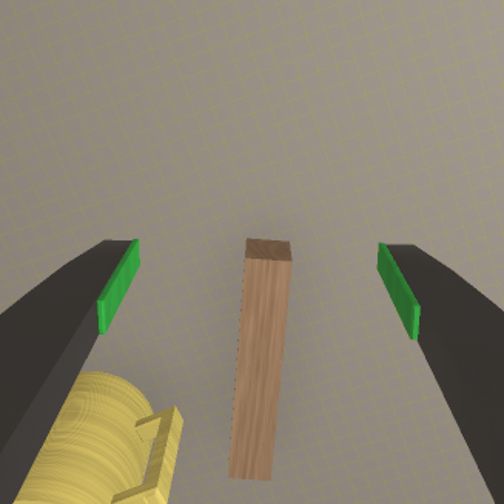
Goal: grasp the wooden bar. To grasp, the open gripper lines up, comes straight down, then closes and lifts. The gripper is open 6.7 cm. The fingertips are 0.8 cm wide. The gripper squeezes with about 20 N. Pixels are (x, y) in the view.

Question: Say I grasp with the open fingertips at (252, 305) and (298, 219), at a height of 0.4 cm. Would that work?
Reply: No
